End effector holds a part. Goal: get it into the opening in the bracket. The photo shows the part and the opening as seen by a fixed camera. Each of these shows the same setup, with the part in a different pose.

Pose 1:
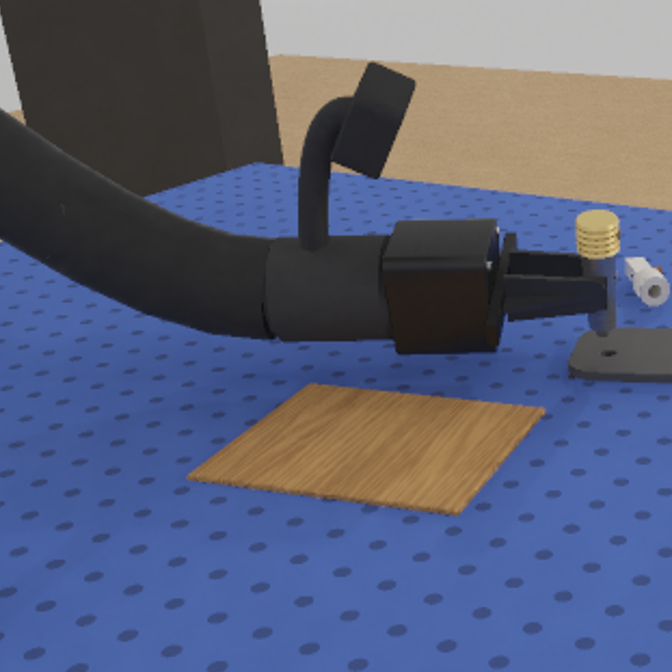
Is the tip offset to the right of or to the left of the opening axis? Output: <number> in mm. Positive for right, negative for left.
-2.4
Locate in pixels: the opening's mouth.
(608, 352)
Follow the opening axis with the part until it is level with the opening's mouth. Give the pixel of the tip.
(603, 352)

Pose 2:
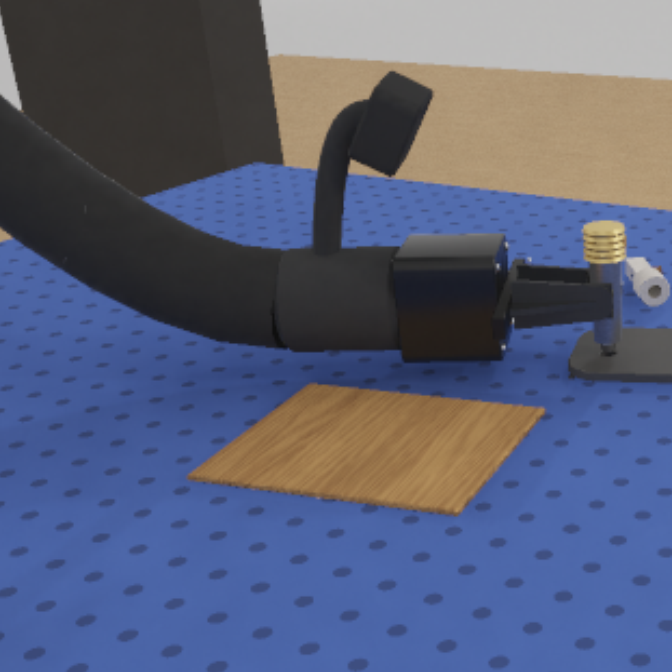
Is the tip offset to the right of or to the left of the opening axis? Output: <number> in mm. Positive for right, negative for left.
0.0
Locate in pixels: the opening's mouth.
(608, 352)
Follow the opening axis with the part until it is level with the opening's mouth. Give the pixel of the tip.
(608, 353)
